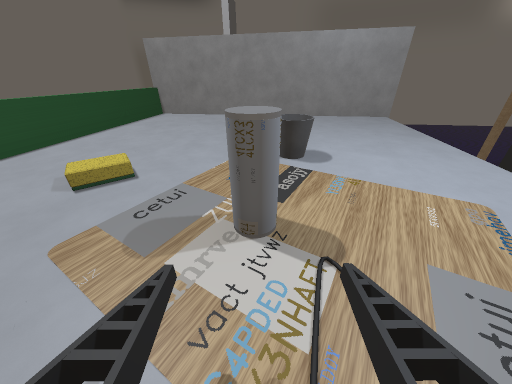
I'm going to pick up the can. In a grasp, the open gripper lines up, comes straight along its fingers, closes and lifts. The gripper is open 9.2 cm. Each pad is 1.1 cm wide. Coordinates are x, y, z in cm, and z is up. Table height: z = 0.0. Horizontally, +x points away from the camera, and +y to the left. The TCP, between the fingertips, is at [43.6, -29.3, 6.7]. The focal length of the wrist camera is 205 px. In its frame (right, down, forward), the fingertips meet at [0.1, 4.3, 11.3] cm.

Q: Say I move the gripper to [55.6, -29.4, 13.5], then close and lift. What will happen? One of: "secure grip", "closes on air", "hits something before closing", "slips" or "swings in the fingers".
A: secure grip

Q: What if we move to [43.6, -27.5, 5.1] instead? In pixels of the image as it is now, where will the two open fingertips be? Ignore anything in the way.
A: [149, 289] and [305, 288]

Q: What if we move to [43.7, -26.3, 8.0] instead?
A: [114, 252] and [287, 250]
